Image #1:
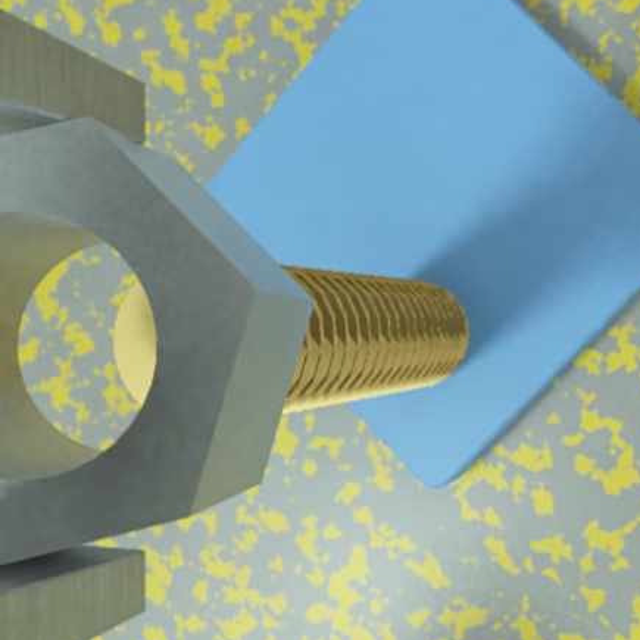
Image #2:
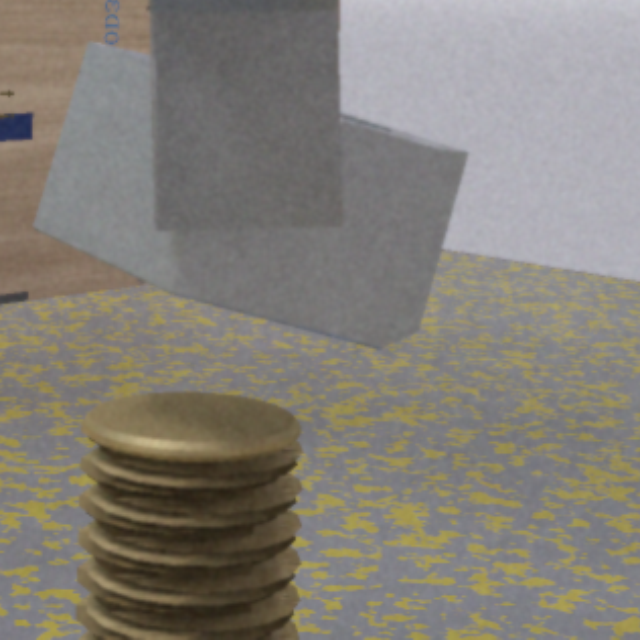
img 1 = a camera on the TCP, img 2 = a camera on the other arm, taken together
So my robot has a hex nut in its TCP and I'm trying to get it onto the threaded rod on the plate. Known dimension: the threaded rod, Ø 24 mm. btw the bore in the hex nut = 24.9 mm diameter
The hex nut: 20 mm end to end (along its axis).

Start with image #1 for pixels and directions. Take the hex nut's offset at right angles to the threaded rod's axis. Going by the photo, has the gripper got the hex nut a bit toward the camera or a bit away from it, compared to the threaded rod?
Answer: A bit toward the camera, 3.6 mm.
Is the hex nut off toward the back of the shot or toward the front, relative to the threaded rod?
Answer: Toward the front
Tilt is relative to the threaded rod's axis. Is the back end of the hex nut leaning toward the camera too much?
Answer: Yes
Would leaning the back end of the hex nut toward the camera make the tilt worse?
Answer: Yes
